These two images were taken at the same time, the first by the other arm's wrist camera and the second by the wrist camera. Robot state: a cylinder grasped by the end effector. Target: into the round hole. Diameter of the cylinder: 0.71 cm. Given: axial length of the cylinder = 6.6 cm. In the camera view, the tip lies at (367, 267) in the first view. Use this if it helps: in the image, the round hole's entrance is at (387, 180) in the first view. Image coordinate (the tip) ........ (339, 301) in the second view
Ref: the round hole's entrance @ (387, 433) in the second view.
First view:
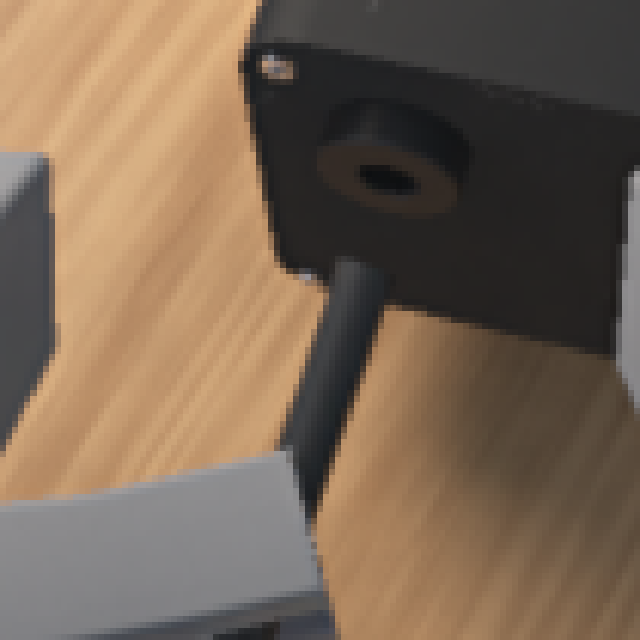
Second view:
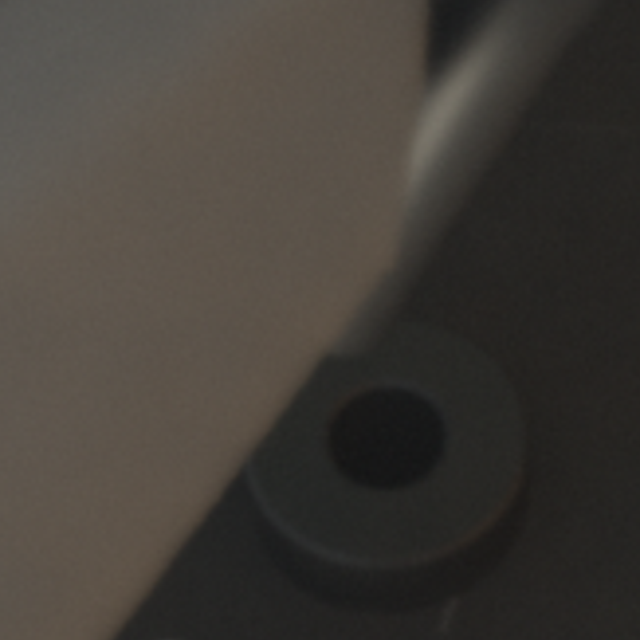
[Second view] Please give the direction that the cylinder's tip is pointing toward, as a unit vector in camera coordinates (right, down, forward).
[-0.34, 0.60, 0.72]

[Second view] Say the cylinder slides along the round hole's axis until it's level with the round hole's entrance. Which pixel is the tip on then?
(348, 417)

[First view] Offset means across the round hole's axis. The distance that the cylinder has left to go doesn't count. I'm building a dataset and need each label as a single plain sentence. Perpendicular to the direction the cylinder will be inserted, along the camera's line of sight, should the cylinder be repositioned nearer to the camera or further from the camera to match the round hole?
It should be repositioned further from the camera.

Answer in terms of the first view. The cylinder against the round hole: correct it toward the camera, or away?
away

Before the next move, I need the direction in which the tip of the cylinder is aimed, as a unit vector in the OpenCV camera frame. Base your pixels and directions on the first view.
[0.31, -0.95, 0.09]

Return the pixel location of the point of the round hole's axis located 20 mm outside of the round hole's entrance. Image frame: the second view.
(377, 246)

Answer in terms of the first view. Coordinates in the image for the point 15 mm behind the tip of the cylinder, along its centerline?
(326, 390)

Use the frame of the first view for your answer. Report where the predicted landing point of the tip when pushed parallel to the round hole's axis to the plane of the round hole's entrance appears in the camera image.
(395, 172)

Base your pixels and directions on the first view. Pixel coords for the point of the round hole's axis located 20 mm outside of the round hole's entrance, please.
(343, 329)

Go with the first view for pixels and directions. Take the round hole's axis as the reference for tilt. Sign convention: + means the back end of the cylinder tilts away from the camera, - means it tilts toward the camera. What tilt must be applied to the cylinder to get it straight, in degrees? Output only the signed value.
-19.5

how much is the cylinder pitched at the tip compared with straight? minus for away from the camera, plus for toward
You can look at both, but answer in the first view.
+19.5°

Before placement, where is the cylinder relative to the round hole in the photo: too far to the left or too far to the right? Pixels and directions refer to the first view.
It's too far to the right.

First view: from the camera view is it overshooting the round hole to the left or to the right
to the right

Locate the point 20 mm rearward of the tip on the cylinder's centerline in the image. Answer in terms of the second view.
(441, 130)
